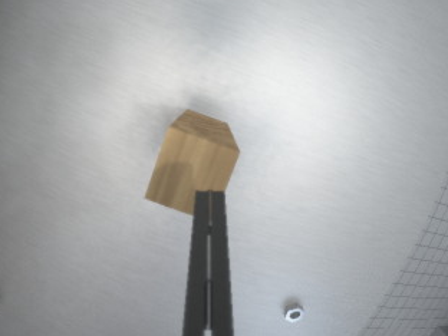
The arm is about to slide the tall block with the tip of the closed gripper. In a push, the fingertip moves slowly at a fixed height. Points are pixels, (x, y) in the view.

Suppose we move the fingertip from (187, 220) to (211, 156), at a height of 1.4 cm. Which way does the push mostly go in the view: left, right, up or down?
up

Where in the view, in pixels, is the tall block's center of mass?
(196, 151)

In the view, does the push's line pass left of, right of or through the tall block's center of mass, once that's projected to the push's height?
Right of it

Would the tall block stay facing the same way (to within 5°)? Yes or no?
No
